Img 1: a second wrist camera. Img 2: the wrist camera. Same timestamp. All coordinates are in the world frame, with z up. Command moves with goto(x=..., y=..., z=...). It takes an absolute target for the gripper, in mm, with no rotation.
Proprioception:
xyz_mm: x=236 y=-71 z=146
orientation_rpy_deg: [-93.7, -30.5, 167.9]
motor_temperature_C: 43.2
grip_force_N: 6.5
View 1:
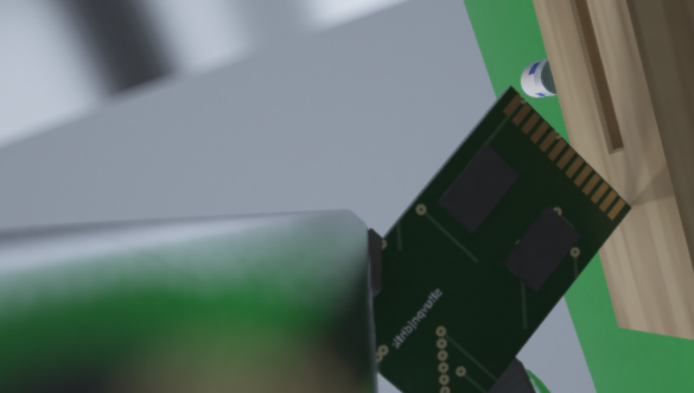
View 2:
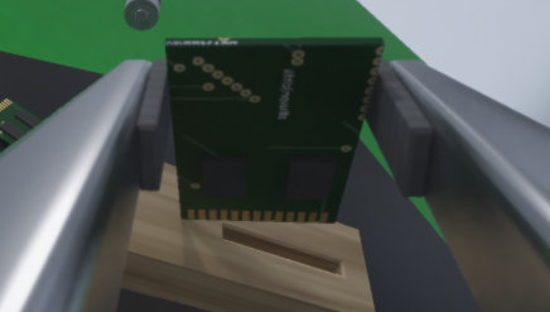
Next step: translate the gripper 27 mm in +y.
goto(x=236, y=-44, z=146)
